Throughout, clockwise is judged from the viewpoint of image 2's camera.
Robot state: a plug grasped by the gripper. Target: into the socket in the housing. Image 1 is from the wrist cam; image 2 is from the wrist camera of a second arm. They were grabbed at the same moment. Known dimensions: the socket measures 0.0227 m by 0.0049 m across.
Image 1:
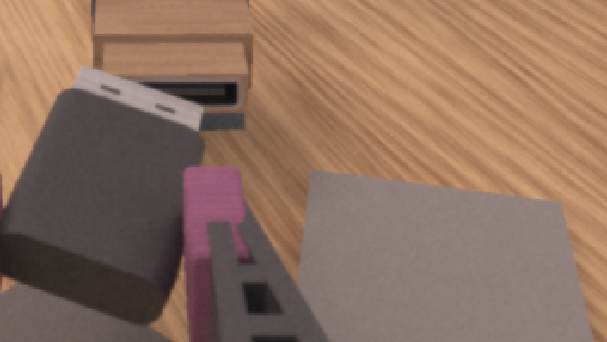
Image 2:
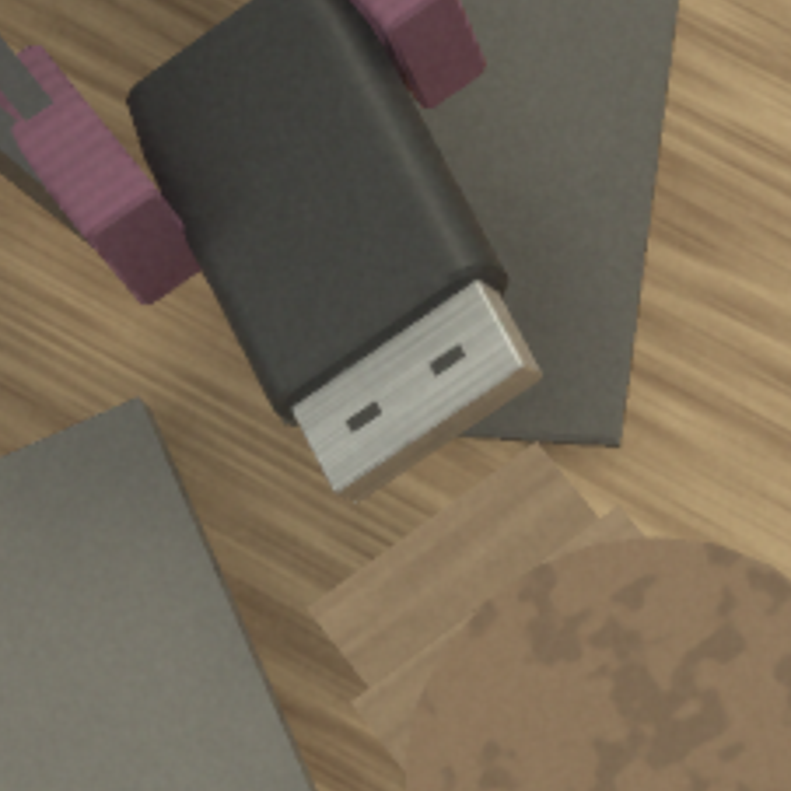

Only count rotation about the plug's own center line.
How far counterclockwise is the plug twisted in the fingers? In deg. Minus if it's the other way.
16
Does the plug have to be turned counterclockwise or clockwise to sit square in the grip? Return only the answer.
Clockwise
